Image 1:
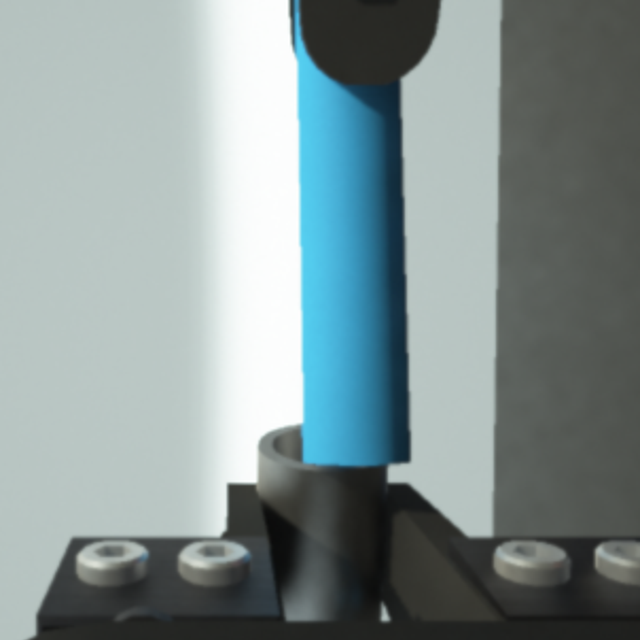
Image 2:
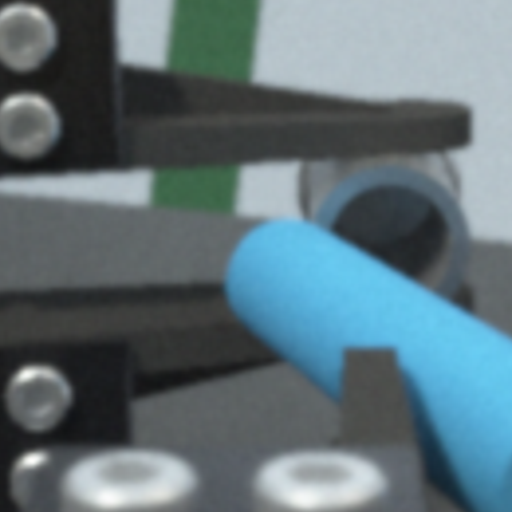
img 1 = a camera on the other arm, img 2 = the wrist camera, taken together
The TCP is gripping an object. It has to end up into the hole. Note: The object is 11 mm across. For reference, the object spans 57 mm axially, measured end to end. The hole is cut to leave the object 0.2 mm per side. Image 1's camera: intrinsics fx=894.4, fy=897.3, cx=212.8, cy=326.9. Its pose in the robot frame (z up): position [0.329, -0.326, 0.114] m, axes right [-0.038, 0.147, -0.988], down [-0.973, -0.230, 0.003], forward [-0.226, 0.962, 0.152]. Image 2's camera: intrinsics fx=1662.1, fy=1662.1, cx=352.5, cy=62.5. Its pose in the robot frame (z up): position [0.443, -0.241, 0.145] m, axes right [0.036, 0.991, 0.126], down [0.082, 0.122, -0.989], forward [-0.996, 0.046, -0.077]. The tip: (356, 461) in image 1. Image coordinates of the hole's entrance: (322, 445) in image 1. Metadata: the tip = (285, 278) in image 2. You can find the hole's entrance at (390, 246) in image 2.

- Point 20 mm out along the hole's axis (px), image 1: (326, 271)
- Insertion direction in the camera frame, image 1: [0.01, 0.97, 0.24]
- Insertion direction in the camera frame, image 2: [-0.02, -0.11, 0.99]
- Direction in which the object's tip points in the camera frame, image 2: [-0.34, -0.10, 0.93]
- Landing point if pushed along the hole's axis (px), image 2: (285, 273)
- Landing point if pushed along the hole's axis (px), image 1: (356, 479)
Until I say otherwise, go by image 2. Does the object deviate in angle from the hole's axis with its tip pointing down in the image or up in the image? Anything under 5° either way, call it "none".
none
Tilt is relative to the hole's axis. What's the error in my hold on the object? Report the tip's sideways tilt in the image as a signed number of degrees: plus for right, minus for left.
-19.1°
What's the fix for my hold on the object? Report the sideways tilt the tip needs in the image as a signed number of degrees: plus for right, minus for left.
19.1°
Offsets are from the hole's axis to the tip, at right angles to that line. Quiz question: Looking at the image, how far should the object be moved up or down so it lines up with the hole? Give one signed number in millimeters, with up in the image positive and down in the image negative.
+2.5 mm
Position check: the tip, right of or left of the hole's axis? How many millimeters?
Left, 9.6 mm
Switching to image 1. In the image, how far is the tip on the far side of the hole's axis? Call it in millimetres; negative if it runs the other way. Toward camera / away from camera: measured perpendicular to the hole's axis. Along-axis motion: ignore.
-9.2
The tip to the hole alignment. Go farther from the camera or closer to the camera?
Farther
